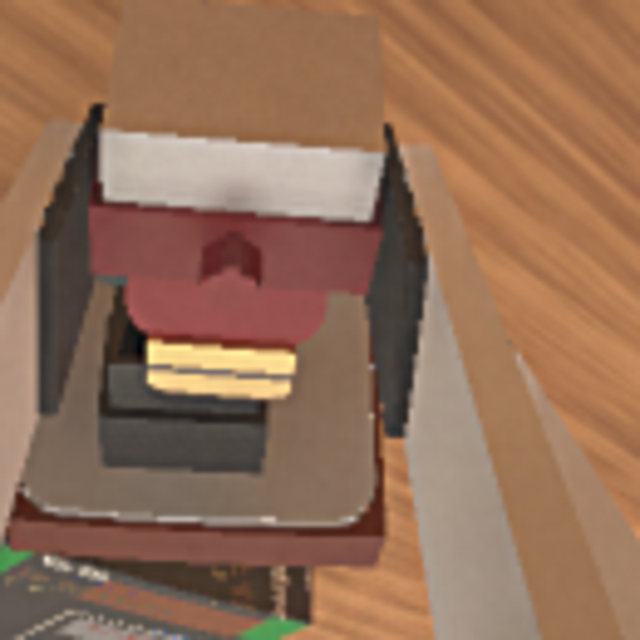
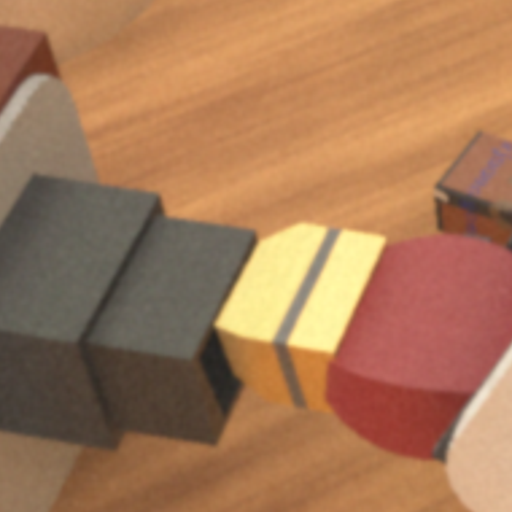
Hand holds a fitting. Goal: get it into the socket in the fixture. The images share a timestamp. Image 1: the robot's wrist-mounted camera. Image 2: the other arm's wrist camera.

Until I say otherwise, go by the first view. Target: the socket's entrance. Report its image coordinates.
(187, 322)

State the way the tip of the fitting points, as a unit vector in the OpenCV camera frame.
[-0.08, 0.73, 0.68]

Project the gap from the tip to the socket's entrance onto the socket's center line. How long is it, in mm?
4.9 mm

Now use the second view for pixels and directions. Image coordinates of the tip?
(244, 312)

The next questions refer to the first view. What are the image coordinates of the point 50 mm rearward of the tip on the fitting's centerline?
(241, 141)

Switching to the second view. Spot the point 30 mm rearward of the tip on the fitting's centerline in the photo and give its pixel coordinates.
(481, 353)

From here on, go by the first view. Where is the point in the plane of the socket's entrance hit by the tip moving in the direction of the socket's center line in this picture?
(217, 383)

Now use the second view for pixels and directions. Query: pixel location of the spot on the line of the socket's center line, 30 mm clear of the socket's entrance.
(459, 374)

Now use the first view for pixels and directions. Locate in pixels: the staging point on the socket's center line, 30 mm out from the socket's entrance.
(191, 201)

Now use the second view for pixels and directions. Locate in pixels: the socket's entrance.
(236, 338)

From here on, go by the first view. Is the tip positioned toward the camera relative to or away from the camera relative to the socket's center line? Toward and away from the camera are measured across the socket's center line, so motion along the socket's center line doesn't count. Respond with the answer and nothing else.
toward

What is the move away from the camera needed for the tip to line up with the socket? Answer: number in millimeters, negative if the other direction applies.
10.8

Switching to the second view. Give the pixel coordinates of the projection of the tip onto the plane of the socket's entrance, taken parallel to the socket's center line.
(206, 306)

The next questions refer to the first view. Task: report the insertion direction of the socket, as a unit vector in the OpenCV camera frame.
[-0.07, 0.73, 0.68]

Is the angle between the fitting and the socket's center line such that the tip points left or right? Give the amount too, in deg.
left, 1°

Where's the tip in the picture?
(218, 366)
